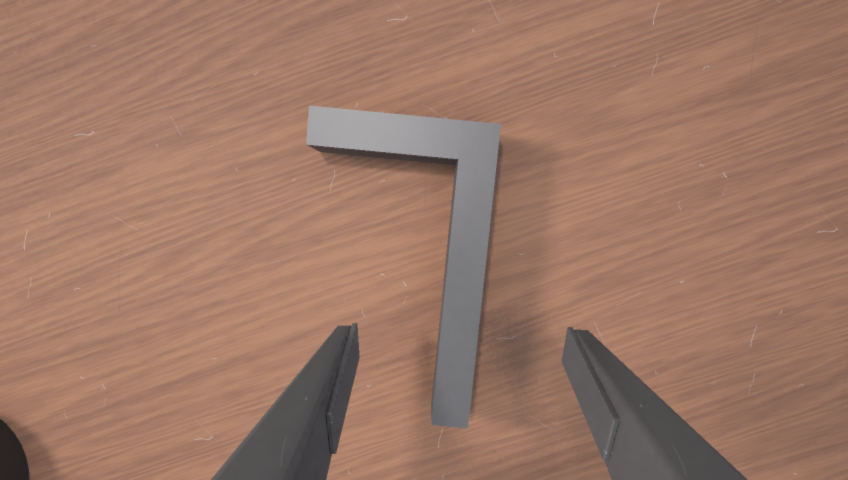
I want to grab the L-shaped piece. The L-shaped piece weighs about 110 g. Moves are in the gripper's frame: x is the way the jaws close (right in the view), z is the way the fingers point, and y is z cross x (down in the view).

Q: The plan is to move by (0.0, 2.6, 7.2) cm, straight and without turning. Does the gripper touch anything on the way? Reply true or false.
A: false
